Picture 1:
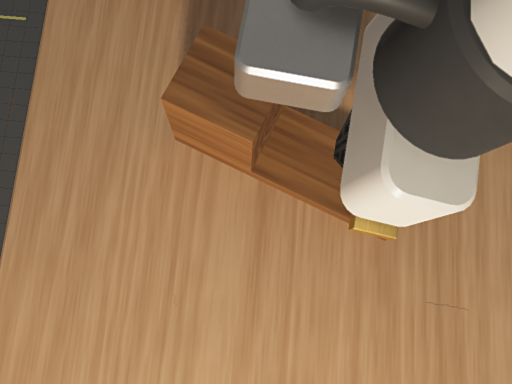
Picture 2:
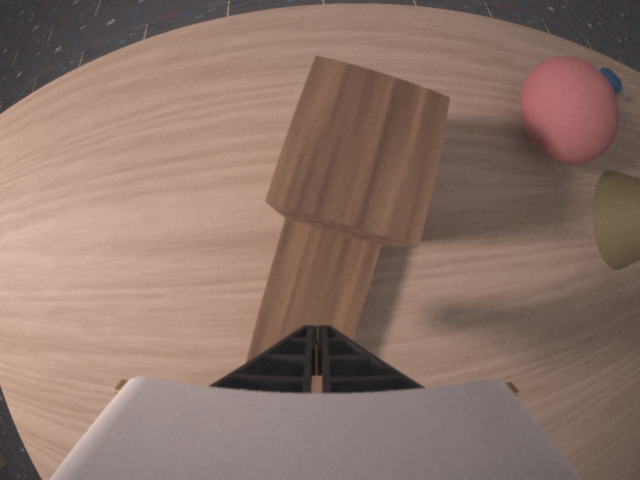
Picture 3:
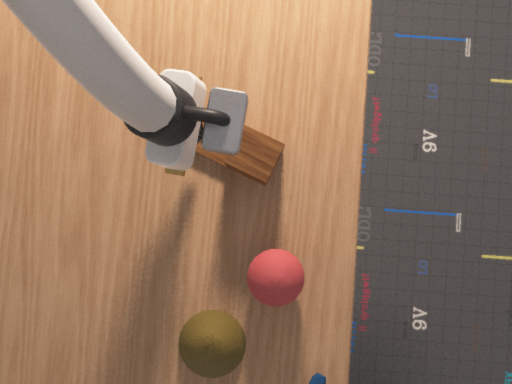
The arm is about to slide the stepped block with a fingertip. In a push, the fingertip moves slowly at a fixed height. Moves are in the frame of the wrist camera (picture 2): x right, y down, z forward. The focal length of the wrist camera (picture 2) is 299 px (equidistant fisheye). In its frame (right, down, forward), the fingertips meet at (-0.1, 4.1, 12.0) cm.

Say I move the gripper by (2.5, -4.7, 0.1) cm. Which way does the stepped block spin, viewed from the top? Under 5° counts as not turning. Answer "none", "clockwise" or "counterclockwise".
counterclockwise
